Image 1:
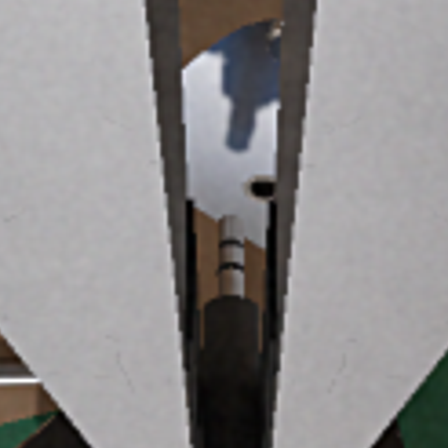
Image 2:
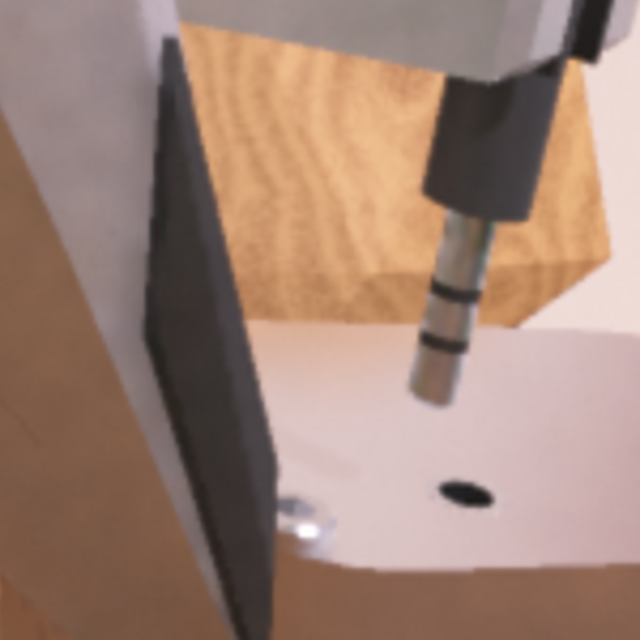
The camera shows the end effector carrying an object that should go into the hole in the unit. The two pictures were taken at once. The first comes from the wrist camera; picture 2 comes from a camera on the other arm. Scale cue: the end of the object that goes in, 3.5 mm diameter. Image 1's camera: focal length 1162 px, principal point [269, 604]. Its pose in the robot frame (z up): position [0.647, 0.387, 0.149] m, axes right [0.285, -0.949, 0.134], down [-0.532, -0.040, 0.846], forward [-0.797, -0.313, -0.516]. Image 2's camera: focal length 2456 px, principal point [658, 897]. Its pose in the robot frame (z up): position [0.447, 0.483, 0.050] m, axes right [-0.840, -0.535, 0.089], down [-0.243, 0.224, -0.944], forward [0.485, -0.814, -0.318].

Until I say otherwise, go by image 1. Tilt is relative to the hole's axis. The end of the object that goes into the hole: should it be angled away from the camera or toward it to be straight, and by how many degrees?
Toward the camera, 2°
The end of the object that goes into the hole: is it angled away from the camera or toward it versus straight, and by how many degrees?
Away from the camera, 2°
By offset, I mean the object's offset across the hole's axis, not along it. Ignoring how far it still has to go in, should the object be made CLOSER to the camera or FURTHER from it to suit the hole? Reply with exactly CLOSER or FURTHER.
FURTHER
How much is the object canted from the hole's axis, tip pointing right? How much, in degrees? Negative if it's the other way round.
-5
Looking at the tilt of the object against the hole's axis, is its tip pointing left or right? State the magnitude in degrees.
5° left
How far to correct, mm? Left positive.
-4.1 mm
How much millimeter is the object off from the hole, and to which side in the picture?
4.1 mm to the left
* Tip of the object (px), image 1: [231, 220]
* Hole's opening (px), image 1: [264, 189]
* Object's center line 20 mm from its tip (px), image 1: [231, 353]
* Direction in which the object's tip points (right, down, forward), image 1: [-0.01, -0.95, 0.33]
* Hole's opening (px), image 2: [466, 495]
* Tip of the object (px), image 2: [429, 402]
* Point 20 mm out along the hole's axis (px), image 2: [528, 230]
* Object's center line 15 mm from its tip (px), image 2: [478, 188]
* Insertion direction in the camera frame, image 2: [-0.25, 0.80, 0.55]
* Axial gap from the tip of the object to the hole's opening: 0.0074 m
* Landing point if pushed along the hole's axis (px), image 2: [408, 498]
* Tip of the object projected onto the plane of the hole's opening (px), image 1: [236, 173]
